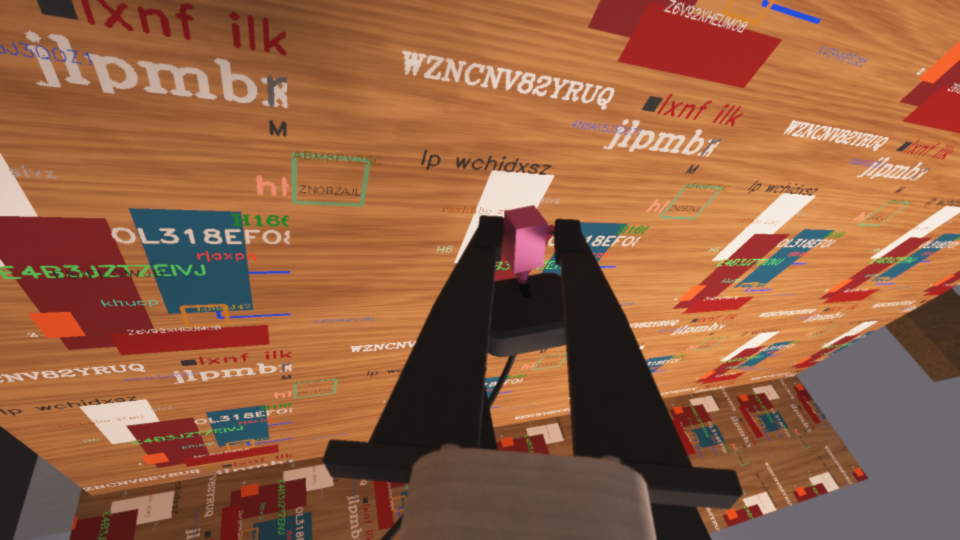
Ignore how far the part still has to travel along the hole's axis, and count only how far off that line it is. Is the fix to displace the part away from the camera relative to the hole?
No

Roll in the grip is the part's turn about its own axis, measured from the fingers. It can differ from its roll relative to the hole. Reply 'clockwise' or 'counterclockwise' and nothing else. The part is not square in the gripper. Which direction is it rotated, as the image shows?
counterclockwise

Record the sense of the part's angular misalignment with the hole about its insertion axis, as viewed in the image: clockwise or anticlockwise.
anticlockwise

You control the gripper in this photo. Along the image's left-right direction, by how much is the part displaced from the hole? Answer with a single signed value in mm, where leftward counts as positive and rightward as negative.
+2 mm

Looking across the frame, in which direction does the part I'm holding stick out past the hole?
To the left.

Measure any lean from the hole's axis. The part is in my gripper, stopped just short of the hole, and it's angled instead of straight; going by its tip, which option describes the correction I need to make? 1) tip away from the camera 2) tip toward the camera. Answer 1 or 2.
1

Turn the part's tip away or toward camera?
away
